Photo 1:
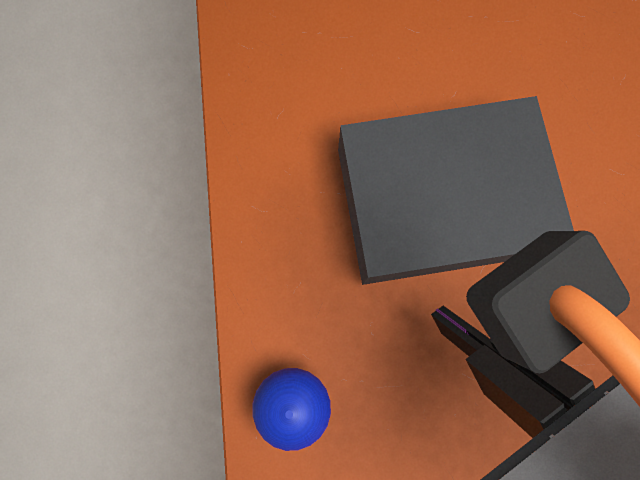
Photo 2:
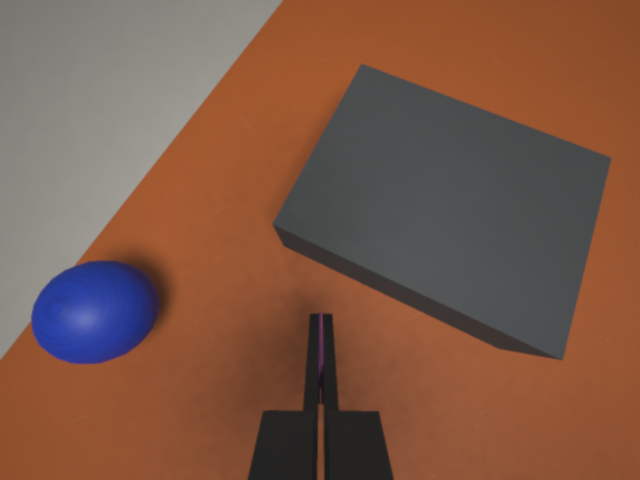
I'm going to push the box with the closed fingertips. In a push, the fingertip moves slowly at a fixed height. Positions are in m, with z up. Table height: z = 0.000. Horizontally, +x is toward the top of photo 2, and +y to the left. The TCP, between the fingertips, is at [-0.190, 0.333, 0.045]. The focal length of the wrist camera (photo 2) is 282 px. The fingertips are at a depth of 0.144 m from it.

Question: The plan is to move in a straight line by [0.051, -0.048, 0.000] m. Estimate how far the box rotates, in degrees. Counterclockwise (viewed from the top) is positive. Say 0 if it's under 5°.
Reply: 0

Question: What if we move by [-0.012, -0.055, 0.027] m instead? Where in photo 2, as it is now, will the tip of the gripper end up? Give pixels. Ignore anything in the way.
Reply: [456, 362]
